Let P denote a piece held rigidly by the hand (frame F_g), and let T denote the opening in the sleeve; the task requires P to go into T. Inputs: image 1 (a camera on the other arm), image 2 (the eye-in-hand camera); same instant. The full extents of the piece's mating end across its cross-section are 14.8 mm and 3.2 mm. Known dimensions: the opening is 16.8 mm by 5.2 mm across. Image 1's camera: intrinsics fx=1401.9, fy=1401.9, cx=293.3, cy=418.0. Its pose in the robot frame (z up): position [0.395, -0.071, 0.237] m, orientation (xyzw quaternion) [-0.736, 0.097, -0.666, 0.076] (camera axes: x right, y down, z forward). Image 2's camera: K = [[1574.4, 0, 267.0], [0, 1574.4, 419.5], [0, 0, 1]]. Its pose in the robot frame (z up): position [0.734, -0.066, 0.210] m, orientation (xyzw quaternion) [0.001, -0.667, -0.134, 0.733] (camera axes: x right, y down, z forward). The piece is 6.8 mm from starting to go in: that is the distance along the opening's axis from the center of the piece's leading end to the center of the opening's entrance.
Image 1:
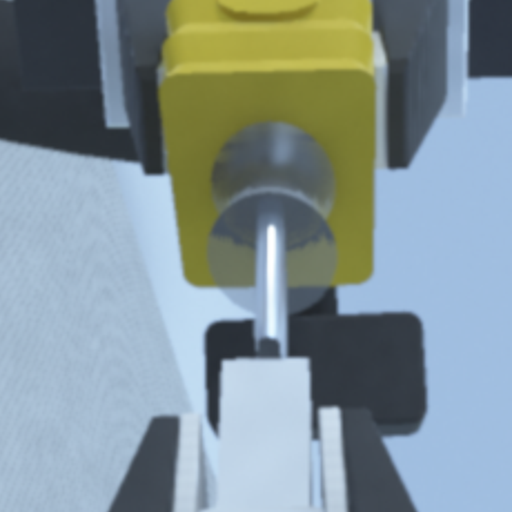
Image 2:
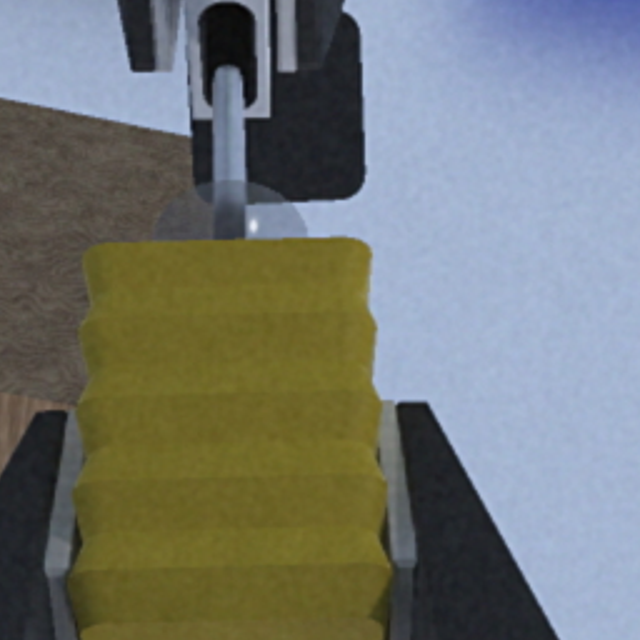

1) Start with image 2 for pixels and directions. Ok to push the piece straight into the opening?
Yes. It's lined up and straight, so push it straight in.
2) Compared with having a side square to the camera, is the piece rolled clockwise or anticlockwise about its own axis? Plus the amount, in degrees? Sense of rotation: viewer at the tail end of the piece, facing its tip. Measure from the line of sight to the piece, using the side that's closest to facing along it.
anticlockwise, 1 degree
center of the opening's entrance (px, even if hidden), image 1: (269, 418)
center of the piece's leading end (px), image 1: (270, 373)
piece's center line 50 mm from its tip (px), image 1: (274, 101)
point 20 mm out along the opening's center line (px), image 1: (271, 291)
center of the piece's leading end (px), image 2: (229, 104)
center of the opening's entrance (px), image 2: (228, 59)
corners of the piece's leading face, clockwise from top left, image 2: (214, 66), (239, 65), (243, 141), (219, 141)
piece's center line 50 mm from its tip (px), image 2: (234, 508)
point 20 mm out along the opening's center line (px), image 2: (230, 200)
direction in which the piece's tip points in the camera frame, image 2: [-0.02, -0.87, 0.50]
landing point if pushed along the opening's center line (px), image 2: (228, 59)
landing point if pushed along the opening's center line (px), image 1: (269, 418)
